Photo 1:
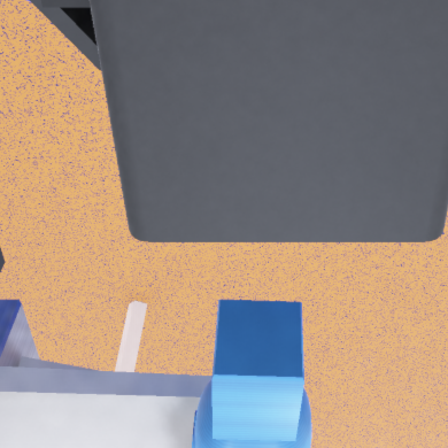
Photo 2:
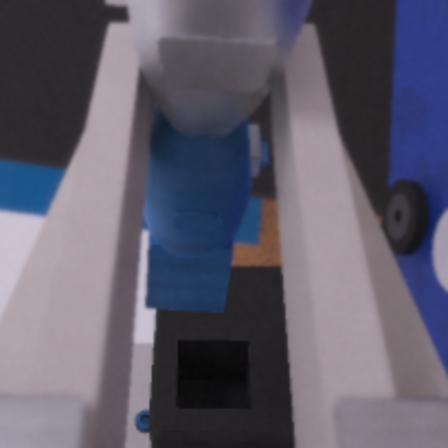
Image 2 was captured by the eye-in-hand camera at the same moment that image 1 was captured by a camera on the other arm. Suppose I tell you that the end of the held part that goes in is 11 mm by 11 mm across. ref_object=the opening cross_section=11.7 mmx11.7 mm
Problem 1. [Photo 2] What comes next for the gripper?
Tilt the held part's rear end 4° left and 3° to the far side, pivoting on its tip. Shift the held part 4.2 mm right and 2.7 mm to the near side. Then guide it straight in.
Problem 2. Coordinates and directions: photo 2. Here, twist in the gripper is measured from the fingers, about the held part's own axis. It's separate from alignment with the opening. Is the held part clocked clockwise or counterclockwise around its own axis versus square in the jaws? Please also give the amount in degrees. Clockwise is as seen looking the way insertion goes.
0°
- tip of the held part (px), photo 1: x=259, y=336
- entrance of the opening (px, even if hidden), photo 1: x=234, y=182
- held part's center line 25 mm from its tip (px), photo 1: x=253, y=431
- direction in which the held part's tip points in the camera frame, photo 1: [0.05, -0.78, -0.62]
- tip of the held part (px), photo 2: x=185, y=278
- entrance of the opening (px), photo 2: x=213, y=373
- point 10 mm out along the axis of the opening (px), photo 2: x=213, y=338
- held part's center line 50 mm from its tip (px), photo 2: x=213, y=10
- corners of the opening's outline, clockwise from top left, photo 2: x=178, y=340, x=249, y=340, x=251, y=408, x=175, y=408
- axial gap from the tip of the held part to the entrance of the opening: 21.5 mm
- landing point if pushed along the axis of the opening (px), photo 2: x=187, y=358
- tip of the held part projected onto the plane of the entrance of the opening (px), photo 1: x=256, y=208
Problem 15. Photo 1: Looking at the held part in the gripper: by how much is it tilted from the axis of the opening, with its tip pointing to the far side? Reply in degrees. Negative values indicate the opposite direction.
-5
